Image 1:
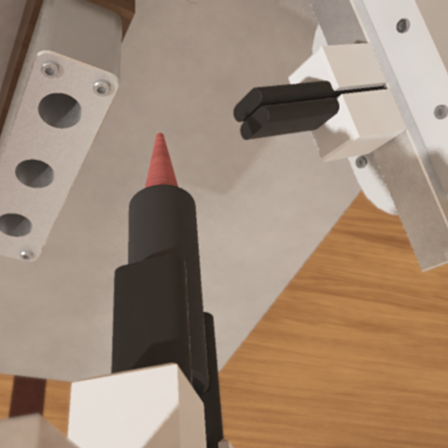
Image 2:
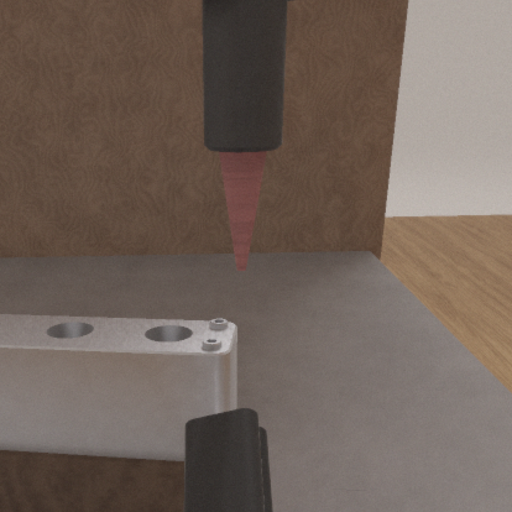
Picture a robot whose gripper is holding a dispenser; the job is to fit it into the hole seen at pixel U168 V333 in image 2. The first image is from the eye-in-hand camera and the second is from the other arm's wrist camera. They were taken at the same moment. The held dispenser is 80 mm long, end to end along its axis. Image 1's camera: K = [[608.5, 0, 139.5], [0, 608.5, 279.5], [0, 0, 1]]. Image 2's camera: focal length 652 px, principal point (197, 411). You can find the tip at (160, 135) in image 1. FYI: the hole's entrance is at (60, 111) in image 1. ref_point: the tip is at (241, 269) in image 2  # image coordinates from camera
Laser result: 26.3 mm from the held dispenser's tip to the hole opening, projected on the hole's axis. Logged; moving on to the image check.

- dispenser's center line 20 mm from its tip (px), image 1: (161, 185)
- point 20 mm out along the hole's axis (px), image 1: (55, 152)
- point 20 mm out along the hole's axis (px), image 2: (165, 267)
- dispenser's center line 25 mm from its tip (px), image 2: (242, 159)
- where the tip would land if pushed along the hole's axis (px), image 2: (240, 369)
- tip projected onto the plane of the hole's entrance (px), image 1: (158, 79)
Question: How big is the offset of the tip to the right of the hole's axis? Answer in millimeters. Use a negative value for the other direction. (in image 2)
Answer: +19.7
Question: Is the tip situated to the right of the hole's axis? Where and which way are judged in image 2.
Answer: yes
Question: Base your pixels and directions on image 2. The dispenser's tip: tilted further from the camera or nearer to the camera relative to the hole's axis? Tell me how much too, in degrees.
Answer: 0°
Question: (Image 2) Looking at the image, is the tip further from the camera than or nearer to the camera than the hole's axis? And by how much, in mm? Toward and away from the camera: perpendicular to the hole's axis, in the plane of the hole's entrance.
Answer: nearer, 27.8 mm
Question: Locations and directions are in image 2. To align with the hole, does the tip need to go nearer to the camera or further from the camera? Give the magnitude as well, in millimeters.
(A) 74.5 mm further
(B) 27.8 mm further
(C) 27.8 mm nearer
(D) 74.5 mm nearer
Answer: B
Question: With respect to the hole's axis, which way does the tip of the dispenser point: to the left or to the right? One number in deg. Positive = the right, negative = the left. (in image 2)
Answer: 0
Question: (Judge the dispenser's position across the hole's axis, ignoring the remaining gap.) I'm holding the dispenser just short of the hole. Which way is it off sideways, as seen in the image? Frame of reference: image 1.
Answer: Right.
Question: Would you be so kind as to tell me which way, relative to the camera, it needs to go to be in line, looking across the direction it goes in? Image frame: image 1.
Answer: Away from the camera
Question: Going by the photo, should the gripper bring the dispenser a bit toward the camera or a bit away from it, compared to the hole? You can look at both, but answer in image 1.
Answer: A bit away from the camera, 14.6 mm.
